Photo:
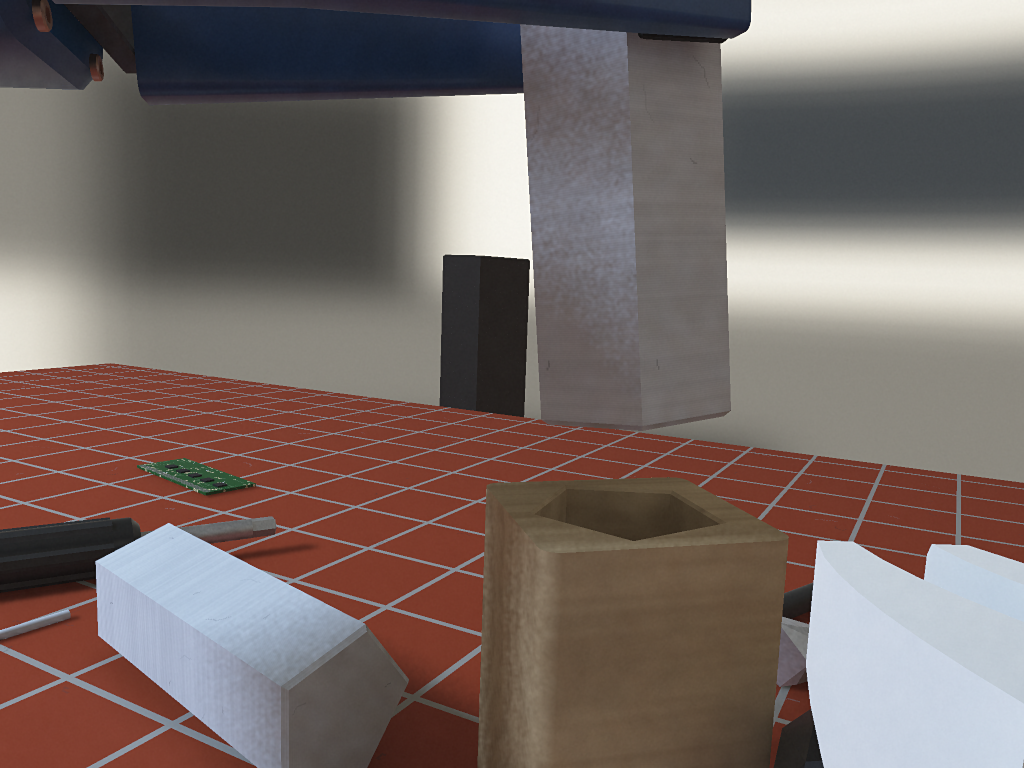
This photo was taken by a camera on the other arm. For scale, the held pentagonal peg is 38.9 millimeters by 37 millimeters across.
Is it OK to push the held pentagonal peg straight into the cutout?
Not yet. Swing the held pentagonal peg's back end 5° right, pivoting on its tip. Shift the held pentagonal peg 0.0007 m left and 0.0019 m toward the camera. Then push it straight in.
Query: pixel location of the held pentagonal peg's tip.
[632, 416]
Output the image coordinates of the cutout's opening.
[624, 508]
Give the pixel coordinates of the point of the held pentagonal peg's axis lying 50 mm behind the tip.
[623, 178]
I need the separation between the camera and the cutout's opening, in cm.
17.6 cm
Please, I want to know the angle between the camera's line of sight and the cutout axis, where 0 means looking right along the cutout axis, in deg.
74°
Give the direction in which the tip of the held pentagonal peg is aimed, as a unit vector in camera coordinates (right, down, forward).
[0.06, 0.99, 0.10]
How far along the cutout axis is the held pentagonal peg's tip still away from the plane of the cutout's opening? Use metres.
0.0199 m
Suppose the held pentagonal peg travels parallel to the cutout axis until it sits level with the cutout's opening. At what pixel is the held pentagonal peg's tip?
[627, 506]
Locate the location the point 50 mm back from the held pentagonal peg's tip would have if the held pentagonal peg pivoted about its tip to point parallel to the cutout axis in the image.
[646, 177]
